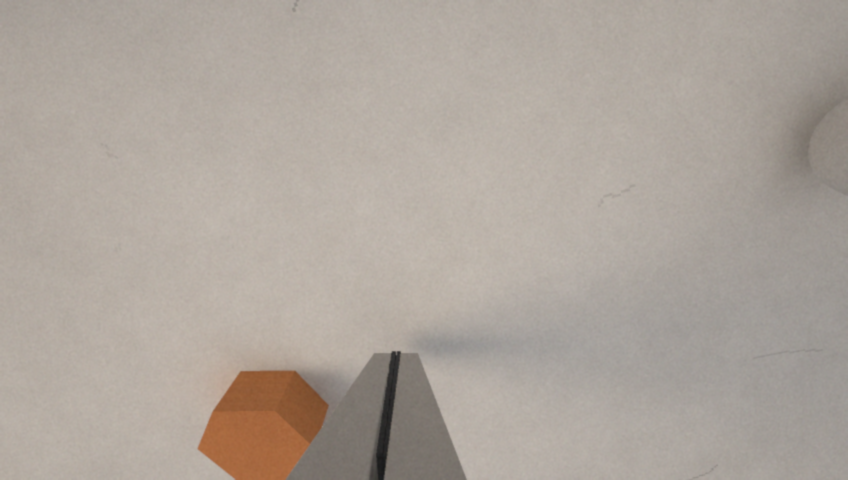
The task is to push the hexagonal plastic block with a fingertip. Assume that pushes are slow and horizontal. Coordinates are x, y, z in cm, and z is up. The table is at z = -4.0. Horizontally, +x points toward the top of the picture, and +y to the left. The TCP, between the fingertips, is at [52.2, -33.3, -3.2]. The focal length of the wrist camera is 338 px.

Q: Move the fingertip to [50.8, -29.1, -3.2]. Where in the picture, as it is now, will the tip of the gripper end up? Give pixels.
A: [267, 395]

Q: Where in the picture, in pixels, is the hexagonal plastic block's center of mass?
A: [267, 425]

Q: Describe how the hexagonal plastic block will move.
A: It slides, and turns counterclockwise by about 35° (seen from above).
